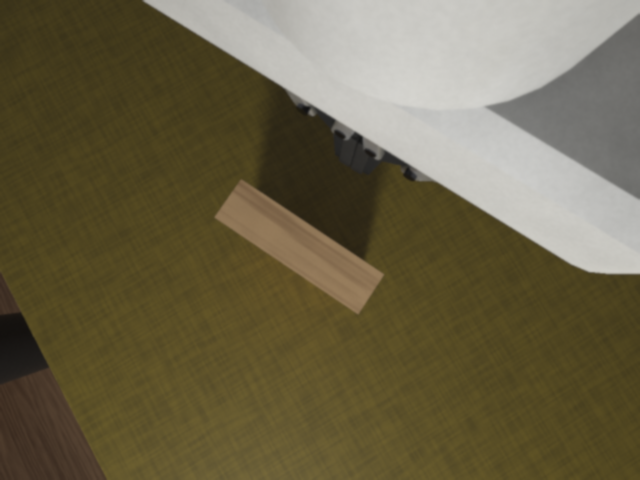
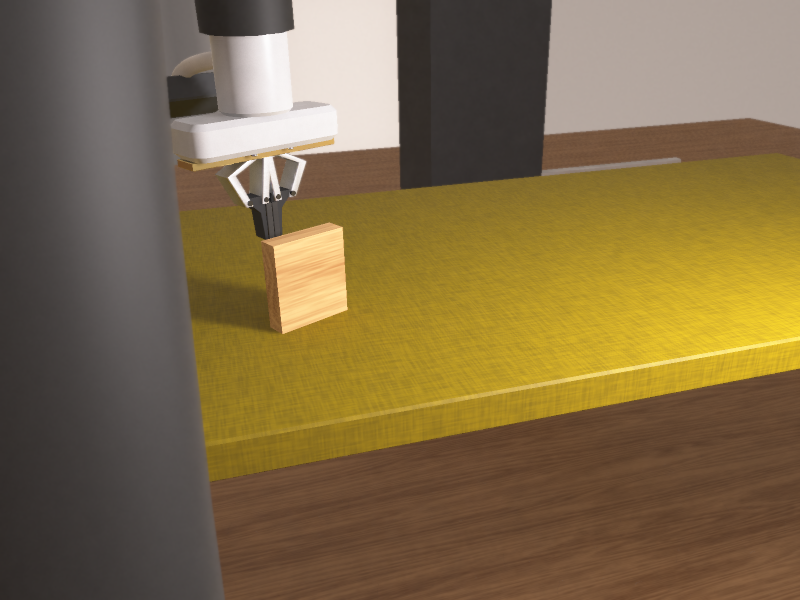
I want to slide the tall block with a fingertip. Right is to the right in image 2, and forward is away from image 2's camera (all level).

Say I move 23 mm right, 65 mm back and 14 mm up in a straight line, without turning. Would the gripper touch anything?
Yes.
